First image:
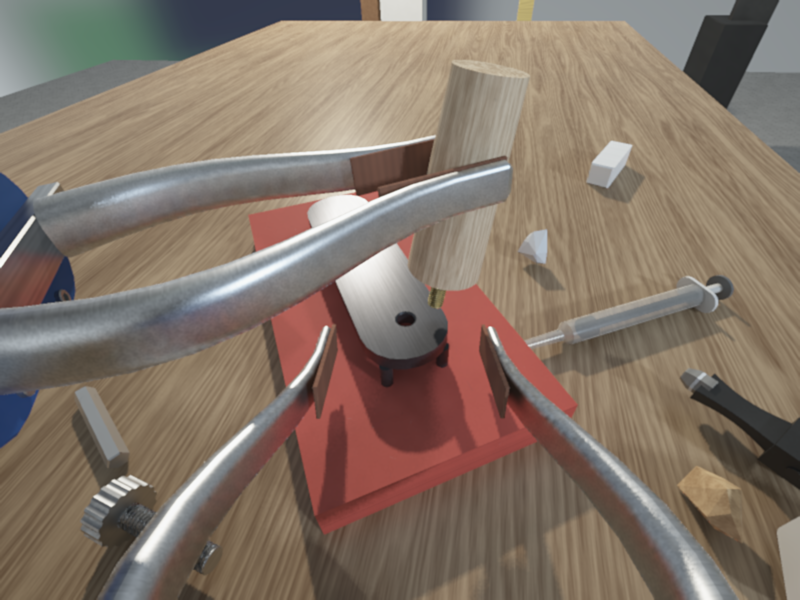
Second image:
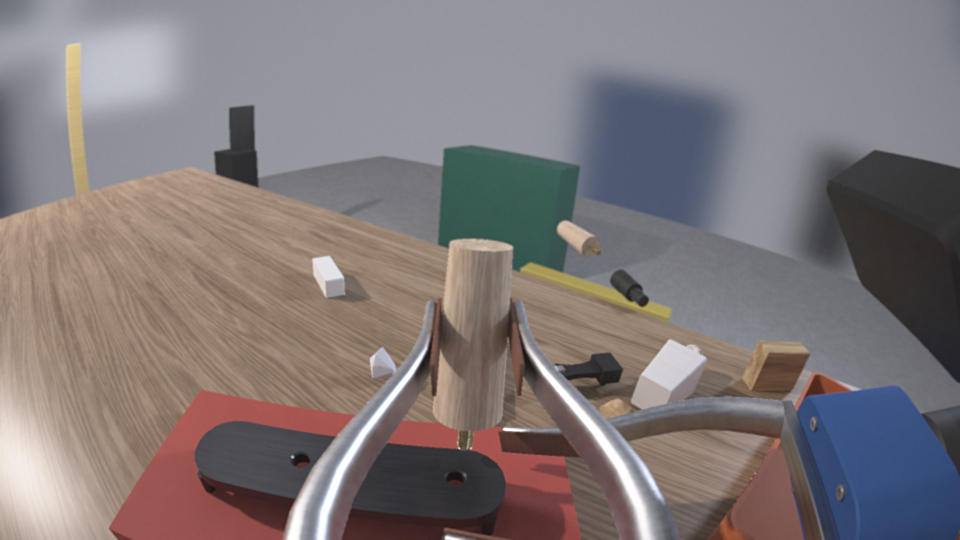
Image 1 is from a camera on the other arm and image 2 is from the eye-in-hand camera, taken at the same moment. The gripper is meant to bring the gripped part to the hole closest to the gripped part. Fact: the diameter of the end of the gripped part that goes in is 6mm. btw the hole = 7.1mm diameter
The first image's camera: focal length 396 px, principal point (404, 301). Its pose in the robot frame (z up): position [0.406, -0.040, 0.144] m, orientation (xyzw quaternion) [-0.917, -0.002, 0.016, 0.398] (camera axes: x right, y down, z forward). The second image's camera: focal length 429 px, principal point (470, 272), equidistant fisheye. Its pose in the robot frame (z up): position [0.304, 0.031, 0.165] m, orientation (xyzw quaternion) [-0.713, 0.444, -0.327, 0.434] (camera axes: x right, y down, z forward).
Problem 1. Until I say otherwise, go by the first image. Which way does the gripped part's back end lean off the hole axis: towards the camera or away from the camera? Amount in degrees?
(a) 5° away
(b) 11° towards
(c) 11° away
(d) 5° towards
a

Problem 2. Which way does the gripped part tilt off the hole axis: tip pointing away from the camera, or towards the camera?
towards

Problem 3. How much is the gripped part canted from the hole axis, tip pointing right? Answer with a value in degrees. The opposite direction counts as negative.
-9

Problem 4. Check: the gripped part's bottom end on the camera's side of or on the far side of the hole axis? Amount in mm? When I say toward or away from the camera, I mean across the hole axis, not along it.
1.8 mm to the far side

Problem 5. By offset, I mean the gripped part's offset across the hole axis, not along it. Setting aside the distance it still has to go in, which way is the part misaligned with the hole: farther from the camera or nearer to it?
Farther

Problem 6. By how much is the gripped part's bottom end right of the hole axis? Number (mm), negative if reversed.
11.3

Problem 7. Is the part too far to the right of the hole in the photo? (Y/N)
Y
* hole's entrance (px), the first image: (405, 318)
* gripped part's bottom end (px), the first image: (435, 304)
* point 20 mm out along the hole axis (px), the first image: (404, 279)
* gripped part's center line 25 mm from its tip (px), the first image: (448, 247)
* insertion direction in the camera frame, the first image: [0.03, 0.73, 0.68]
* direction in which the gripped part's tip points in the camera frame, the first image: [-0.13, 0.77, 0.62]
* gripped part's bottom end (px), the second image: (464, 446)
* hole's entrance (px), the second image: (455, 477)
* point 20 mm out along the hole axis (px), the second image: (459, 442)
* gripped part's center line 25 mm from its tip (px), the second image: (469, 392)
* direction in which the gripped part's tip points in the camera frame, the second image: [-0.07, 0.97, 0.24]
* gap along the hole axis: 6.2 mm
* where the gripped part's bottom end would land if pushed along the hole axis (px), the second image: (463, 456)
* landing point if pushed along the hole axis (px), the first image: (434, 315)

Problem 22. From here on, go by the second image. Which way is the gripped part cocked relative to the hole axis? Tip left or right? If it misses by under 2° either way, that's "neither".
neither

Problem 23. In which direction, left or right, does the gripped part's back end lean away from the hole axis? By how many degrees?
1° left

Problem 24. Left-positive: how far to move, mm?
2.2 mm

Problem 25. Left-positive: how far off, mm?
-2.2 mm
